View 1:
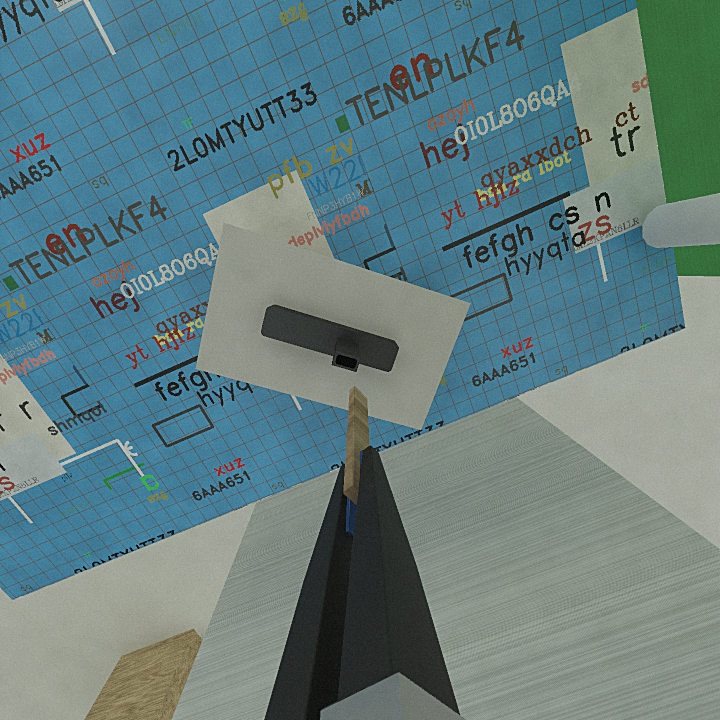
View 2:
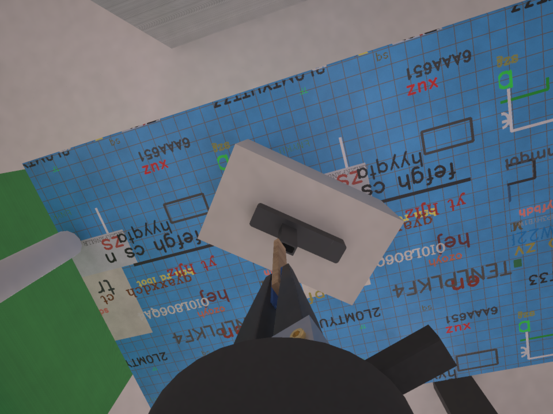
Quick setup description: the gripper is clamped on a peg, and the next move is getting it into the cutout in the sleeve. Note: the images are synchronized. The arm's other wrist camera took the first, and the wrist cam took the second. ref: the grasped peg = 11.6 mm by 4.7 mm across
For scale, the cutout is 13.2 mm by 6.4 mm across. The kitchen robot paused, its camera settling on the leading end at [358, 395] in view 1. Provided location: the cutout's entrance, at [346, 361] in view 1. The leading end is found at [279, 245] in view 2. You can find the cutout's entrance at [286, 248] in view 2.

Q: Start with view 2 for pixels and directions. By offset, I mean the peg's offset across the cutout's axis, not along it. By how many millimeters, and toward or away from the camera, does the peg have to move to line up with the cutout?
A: 13 mm away from the camera.
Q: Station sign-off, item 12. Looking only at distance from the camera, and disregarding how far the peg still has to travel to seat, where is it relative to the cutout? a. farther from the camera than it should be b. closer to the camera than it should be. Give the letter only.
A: b
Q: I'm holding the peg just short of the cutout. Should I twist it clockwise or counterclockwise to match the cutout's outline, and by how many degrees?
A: Counterclockwise, 32 degrees.
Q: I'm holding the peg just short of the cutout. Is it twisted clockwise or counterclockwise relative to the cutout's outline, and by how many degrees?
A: Clockwise, 32 degrees.
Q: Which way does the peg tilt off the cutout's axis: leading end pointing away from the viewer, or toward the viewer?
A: Away
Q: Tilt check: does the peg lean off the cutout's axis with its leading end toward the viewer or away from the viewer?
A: Away
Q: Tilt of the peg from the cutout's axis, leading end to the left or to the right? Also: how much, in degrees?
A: 2° left
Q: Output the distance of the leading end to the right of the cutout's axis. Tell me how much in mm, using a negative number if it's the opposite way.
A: -6
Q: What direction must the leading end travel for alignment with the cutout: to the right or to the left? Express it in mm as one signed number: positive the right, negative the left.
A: +6
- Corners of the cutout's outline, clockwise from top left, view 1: [337, 354], [357, 360], [354, 369], [334, 363]
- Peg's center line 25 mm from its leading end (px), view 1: [358, 417]
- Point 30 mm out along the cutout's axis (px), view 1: [346, 375]
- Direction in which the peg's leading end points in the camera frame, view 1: [-0.01, -0.37, 0.93]
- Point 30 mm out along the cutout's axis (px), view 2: [286, 263]
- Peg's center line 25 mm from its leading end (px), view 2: [279, 256]
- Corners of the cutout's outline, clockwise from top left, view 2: [281, 242], [294, 248], [291, 253], [278, 248]
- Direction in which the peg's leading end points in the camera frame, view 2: [0.01, -0.18, 0.98]
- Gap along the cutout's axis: 25 mm
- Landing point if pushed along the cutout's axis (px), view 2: [281, 233]
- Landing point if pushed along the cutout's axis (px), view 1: [357, 381]
